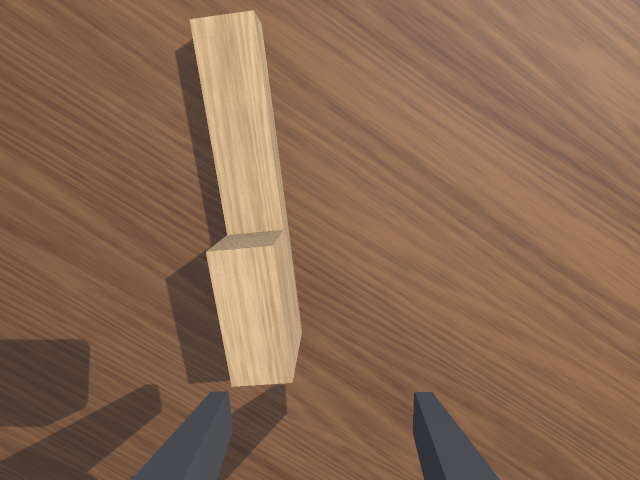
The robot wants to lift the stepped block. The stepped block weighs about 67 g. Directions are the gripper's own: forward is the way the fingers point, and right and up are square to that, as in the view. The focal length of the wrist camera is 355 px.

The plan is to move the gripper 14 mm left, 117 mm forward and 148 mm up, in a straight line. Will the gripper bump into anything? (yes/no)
yes

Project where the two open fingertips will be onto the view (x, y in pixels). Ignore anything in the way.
[241, 44] and [353, 39]

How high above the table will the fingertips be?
-46 mm
